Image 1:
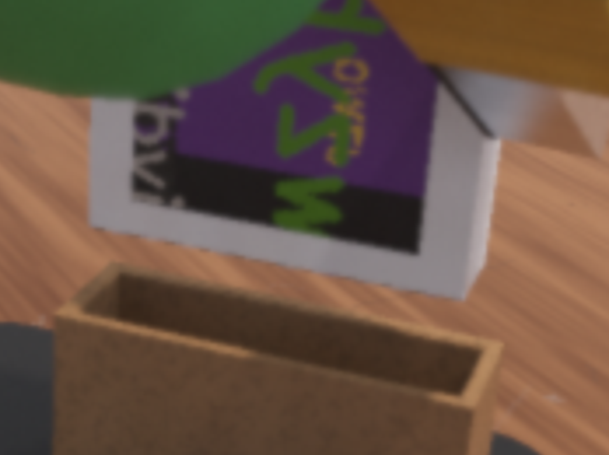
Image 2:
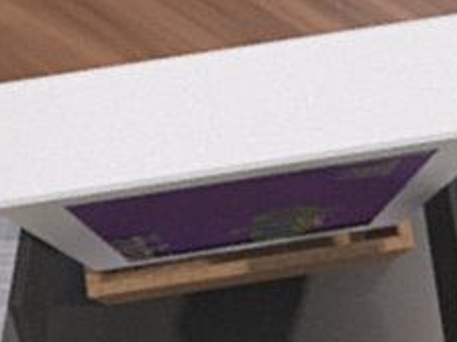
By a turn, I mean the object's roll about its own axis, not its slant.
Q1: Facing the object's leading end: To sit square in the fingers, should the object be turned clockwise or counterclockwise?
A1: counterclockwise

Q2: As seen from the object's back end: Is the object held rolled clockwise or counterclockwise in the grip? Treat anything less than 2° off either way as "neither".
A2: counterclockwise
